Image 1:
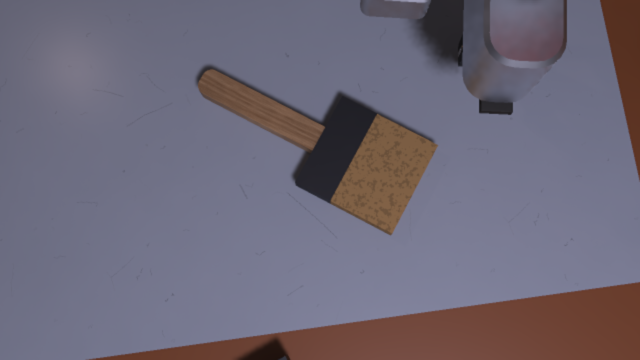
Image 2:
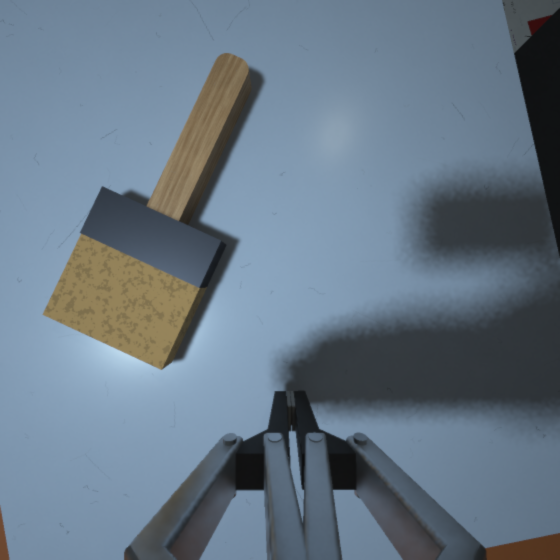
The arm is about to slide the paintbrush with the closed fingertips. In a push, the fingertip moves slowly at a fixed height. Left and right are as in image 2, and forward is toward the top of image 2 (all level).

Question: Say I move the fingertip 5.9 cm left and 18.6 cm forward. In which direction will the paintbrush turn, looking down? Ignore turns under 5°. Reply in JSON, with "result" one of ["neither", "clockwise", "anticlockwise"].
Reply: {"result": "anticlockwise"}
